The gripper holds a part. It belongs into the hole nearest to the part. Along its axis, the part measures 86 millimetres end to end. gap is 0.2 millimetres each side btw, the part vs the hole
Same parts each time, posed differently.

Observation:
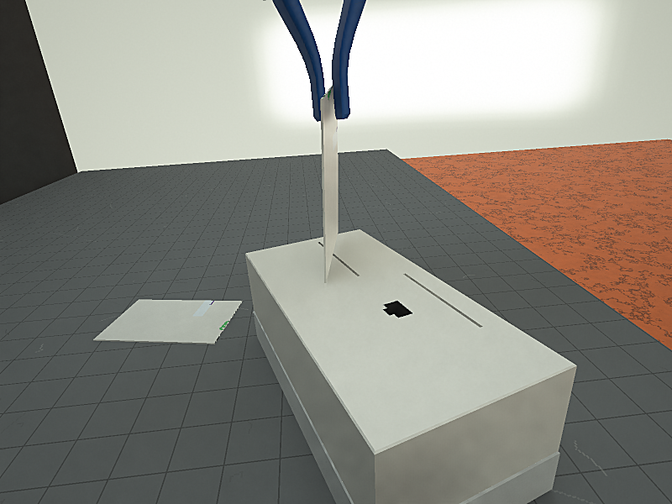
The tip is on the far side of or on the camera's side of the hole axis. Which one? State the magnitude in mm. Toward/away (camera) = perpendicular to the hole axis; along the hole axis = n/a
4.7 mm to the camera's side
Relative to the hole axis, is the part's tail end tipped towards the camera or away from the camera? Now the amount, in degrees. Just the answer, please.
7° towards
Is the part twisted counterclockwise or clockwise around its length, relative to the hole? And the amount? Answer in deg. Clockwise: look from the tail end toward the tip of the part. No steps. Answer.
31° clockwise
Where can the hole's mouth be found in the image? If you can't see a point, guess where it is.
[336, 257]
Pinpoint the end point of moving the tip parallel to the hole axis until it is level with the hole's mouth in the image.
[332, 261]
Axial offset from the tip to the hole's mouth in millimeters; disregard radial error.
3.4 mm

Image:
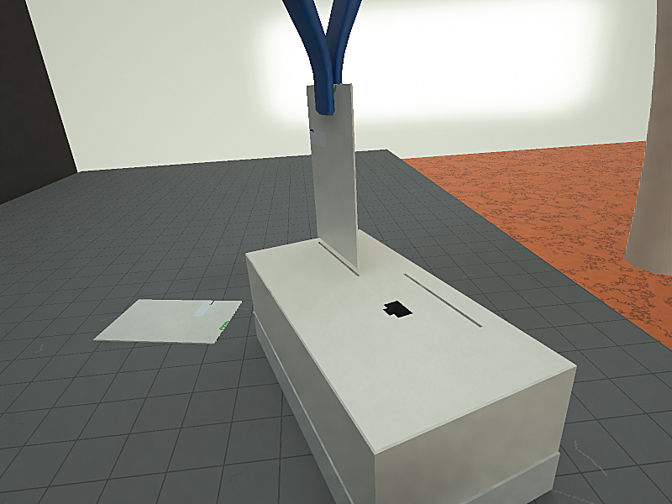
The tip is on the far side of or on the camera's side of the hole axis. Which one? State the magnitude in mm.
0.0 mm
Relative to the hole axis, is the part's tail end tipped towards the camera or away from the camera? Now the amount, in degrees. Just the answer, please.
0°
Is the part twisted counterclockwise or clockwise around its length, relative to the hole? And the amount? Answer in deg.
0°
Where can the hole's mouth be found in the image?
[336, 257]
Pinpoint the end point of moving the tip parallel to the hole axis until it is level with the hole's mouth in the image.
[336, 257]
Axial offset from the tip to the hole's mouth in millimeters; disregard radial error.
4.0 mm

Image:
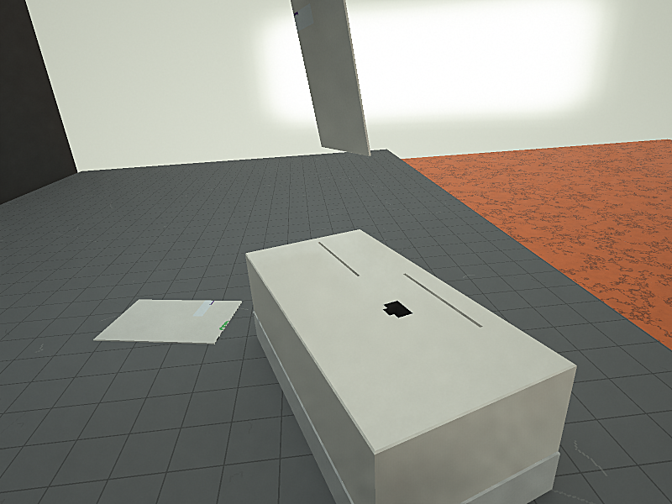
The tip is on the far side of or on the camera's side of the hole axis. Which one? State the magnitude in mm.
9.0 mm to the camera's side
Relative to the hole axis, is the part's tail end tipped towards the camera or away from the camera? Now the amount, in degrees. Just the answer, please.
1° towards
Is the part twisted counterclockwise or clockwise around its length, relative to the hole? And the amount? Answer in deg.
0°
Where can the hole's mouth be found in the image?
[336, 257]
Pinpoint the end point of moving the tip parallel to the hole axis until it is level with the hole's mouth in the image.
[348, 263]
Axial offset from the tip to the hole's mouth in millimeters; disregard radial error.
59.9 mm

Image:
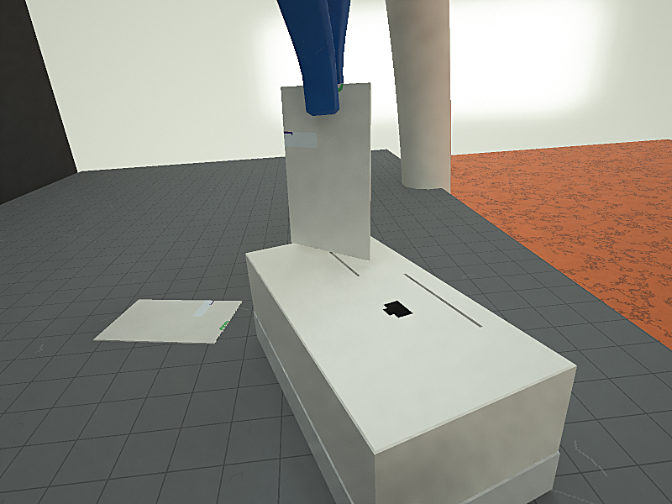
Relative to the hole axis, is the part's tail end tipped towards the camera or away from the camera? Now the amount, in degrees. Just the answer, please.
2° away
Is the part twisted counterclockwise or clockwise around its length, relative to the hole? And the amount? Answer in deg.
30° counterclockwise
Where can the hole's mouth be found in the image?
[336, 257]
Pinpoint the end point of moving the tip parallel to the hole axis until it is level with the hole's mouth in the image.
[328, 257]
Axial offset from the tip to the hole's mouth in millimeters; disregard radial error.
4.0 mm

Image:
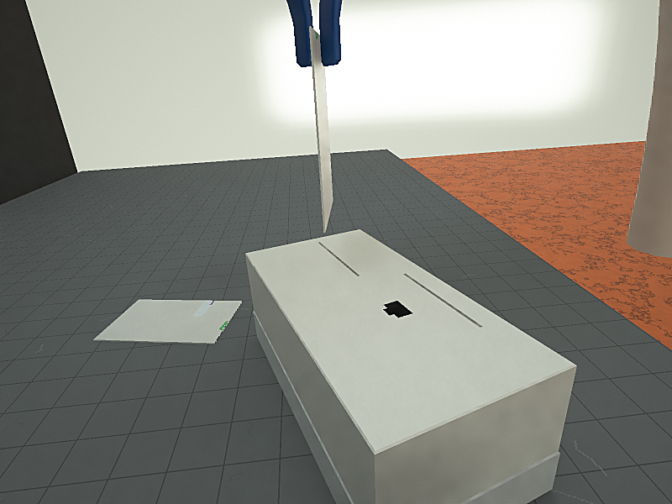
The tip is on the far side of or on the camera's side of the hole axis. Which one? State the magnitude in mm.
1.3 mm to the camera's side
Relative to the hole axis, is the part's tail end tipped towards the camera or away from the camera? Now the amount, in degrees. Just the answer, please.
0°
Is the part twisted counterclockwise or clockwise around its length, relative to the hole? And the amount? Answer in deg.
28° clockwise
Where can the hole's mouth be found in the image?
[336, 257]
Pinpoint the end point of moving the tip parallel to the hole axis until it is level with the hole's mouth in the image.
[331, 258]
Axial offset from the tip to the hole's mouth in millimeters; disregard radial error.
25.5 mm
